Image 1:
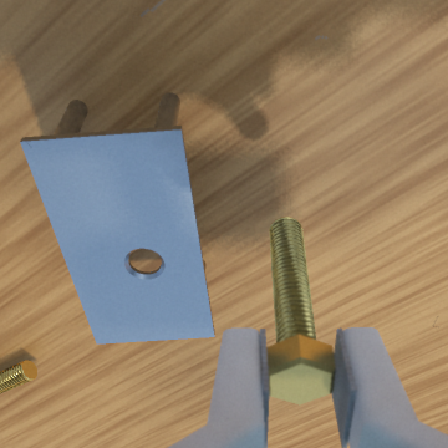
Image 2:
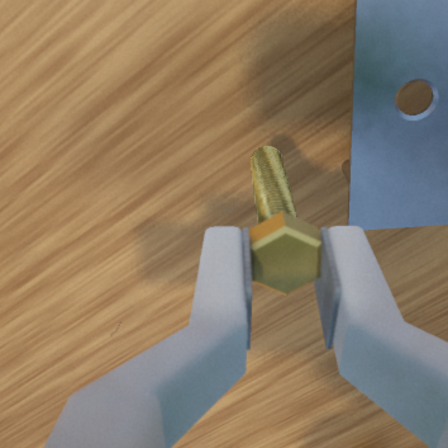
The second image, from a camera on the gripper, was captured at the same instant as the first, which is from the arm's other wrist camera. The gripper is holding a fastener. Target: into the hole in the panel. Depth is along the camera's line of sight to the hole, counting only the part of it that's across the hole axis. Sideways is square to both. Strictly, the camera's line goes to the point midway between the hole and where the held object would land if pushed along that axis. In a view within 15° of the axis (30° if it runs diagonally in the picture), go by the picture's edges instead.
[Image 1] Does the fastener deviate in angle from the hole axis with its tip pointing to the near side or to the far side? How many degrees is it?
near side, 2 degrees

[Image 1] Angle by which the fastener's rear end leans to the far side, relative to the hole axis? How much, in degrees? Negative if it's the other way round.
2

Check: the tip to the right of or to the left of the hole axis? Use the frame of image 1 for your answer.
right

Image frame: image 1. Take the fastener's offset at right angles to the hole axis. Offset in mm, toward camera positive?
16.4 mm

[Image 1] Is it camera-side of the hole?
Yes.
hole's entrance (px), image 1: [144, 264]
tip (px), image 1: [285, 229]
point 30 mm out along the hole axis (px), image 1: [128, 351]
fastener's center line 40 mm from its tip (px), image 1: [298, 362]
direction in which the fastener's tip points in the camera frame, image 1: [-0.01, -0.72, 0.70]
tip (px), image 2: [266, 159]
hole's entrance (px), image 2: [416, 100]
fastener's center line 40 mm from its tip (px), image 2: [282, 247]
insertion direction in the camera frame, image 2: [-0.01, -0.50, 0.87]
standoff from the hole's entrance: 0.0039 m
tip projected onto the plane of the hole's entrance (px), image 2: [265, 153]
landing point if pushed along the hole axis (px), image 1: [284, 219]

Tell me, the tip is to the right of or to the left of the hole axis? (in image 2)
left

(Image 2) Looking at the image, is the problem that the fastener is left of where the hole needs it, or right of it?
It's left of it.
